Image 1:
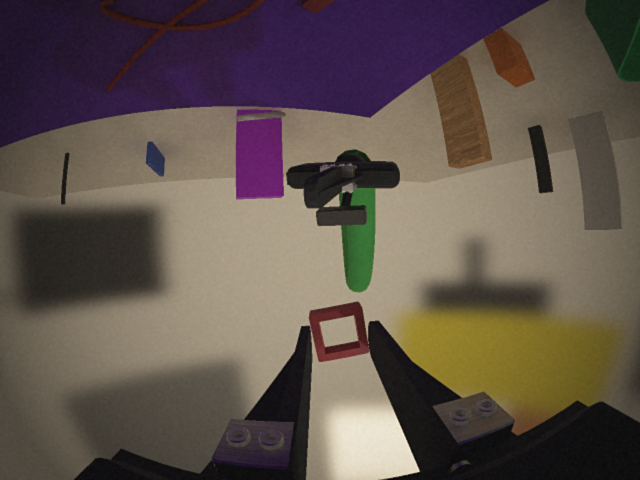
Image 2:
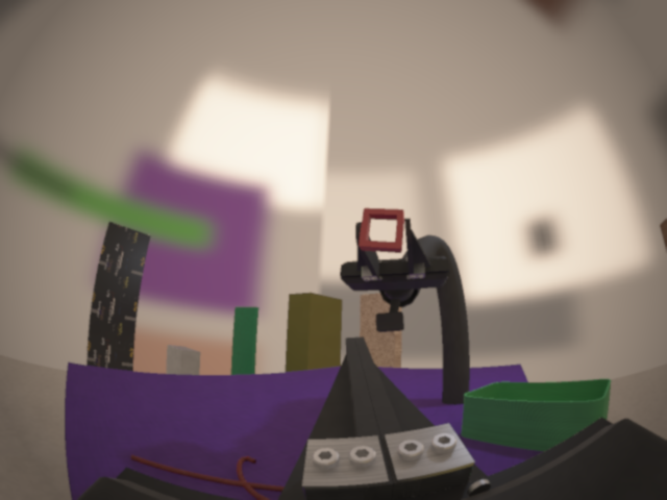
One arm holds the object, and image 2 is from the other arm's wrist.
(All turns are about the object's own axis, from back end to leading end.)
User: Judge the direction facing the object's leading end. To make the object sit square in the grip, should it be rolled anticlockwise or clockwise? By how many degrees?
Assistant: Anticlockwise, 7.6°
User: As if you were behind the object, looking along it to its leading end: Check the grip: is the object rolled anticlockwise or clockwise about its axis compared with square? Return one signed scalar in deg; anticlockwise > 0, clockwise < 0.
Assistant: 7.6
